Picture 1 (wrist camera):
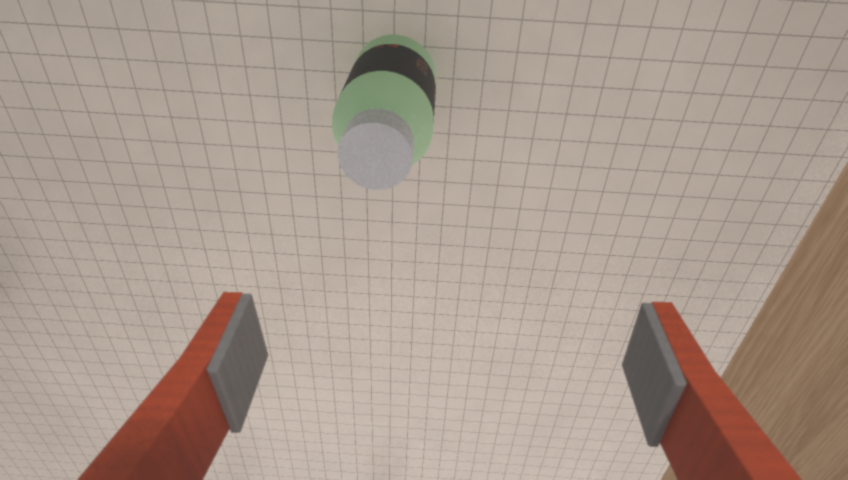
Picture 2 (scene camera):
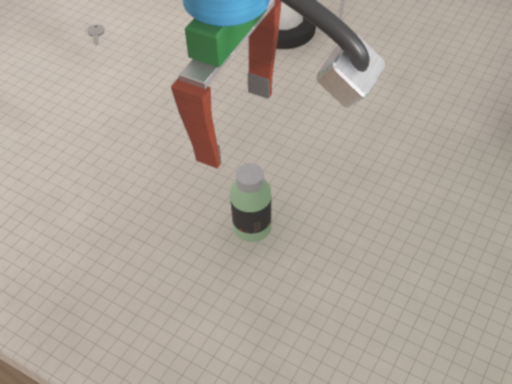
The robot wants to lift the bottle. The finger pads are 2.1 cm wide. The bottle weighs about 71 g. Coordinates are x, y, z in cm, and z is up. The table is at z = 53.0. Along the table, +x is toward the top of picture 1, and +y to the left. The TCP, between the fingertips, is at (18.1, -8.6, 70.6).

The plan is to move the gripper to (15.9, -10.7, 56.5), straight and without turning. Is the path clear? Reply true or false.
false

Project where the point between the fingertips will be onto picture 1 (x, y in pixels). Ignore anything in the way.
(491, 144)

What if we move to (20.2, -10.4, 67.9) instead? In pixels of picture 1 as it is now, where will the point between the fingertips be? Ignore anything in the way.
(519, 193)

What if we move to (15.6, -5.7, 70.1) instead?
(332, 379)

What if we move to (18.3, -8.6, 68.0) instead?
(444, 256)

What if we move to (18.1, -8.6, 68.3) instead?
(444, 268)

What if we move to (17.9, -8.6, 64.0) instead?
(445, 191)

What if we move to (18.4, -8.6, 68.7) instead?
(444, 269)

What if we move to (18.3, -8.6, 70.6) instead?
(443, 325)
